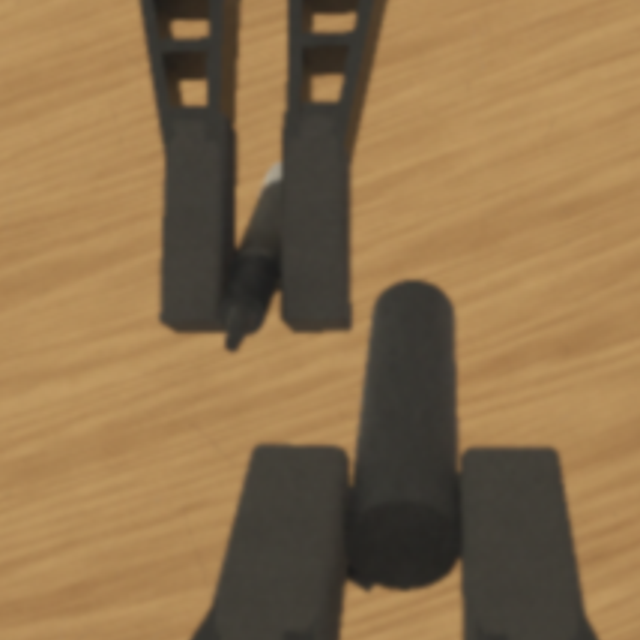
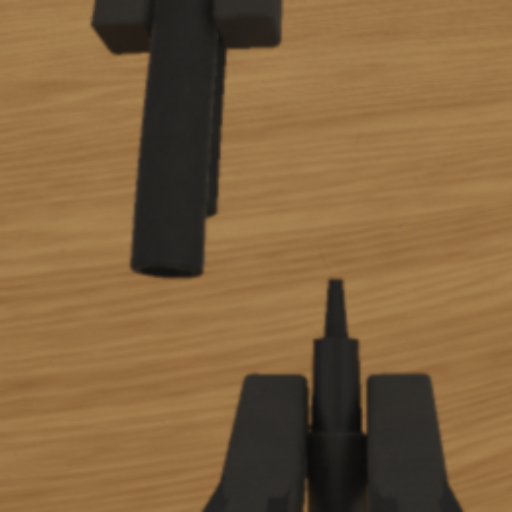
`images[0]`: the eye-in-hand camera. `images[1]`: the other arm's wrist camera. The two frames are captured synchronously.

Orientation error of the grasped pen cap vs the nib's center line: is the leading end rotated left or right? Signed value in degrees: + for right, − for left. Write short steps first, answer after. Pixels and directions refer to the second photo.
Leading end at [166, 272]
30 mm back along its center line: [180, 85]
If it were straight, that would be at [180, 85]
The difference has a component of 0.0 px left
At about 6.19 px/mm, that's 0.0 / 6.19 = 0.0 mm
Its tail end leans asin(0.0 / 30) = 0° that way
Answer: 0
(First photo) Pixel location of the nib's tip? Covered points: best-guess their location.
[231, 345]
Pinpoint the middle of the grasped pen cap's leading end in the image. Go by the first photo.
[413, 316]
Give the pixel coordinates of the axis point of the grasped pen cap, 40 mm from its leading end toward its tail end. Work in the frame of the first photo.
[405, 492]
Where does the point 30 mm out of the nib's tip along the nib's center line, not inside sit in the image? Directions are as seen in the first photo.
[188, 469]
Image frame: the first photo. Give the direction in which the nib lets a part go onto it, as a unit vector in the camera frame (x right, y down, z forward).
[-0.01, -0.26, 0.96]
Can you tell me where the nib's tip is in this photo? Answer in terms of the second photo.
[335, 279]
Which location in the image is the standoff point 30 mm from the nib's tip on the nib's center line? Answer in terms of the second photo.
[335, 94]
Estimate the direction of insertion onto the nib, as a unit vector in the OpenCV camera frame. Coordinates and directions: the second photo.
[0.01, 0.94, -0.35]
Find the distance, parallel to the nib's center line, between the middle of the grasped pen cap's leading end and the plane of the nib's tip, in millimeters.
0.2 mm
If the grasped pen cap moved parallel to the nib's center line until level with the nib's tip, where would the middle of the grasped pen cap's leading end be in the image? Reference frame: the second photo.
[166, 273]
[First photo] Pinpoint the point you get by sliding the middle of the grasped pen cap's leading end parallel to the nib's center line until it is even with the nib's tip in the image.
[413, 315]
